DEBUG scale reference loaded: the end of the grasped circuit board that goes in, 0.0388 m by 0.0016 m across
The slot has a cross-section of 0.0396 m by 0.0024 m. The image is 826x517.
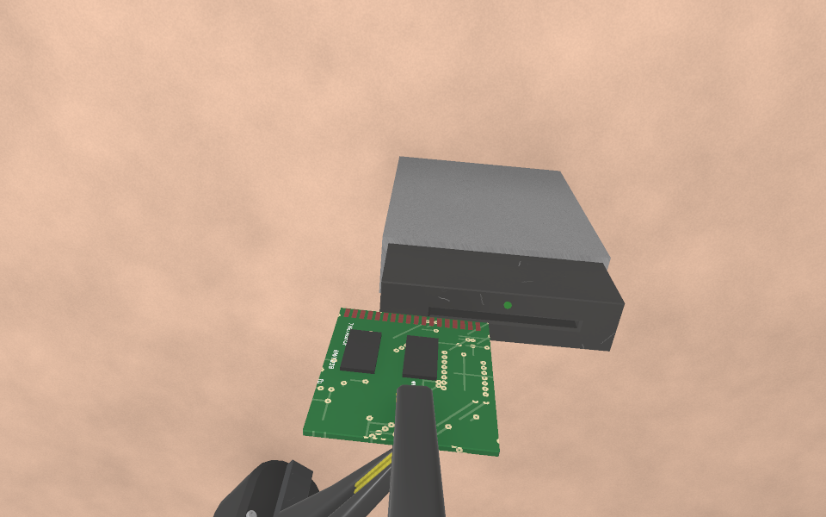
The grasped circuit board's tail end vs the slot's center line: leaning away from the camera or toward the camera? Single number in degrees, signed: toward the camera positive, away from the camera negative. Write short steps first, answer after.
If it were straight, the grasped circuit board would be seen about 35° from end-on
It's seen about 36° from end-on
Its tail end leans 36 - 35 = 1° away from the camera, so its leading end points toward the camera
Final answer: -1

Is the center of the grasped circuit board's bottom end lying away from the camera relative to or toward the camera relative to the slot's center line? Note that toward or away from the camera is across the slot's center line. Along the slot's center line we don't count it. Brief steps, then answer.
Leading end at (414, 317), slot at (504, 319)
Gap along the axis ≈ 2.4 mm
Pushed straight in, it lands at (414, 312)
Its miss has a component of 11.5 px toward the camera
Scale that way ≈ 3.12 px/mm
Offset = 11.5 / 3.12 = 3.7 mm
Final answer: toward

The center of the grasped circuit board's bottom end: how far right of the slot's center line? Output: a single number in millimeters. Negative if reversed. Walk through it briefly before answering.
Leading end at (414, 317), slot at (504, 319)
Gap along the axis ≈ 2.4 mm
Pushed straight in, it lands at (414, 312)
Its miss has a component of 89.6 px left
Scale that way ≈ 3.77 px/mm
Offset = 89.6 / 3.77 = 23.8 mm
Final answer: -23.8

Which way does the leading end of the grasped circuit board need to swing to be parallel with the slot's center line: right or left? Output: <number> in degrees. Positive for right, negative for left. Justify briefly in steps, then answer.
Leading end at (414, 317)
20 mm back along its center line: (408, 368)
If it were straight, that would be at (410, 366)
The difference has a component of 2.2 px left
At about 4.32 px/mm, that's 2.2 / 4.32 = 0.5 mm
Its tail end leans asin(0.5 / 20) = 1° that way, so its leading end points right
Final answer: -1

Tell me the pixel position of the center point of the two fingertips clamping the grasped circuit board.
(412, 400)

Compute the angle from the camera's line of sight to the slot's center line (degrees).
35 degrees

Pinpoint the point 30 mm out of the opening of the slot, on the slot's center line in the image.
(519, 398)

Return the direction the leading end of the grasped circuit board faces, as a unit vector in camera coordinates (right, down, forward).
[0.07, -0.50, 0.86]
